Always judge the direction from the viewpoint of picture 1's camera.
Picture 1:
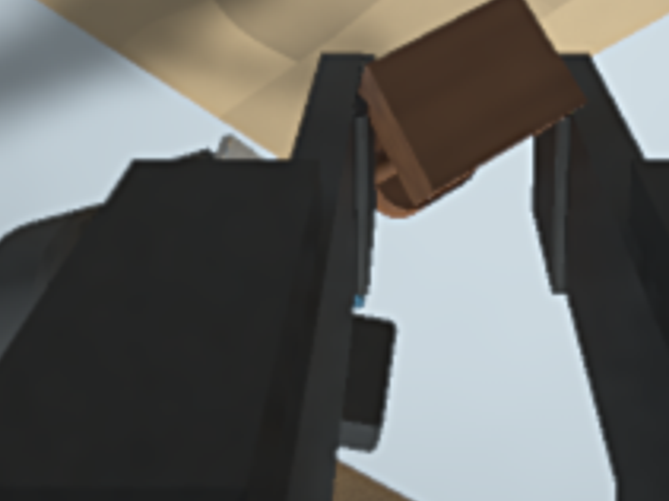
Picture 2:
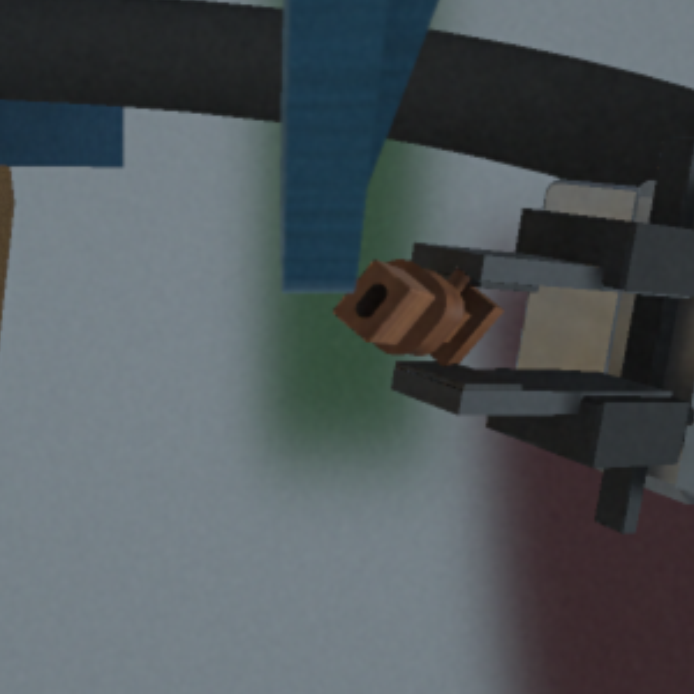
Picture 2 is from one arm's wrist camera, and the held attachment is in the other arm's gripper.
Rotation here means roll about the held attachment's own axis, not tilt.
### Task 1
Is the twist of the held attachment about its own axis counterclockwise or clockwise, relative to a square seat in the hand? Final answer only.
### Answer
Counterclockwise
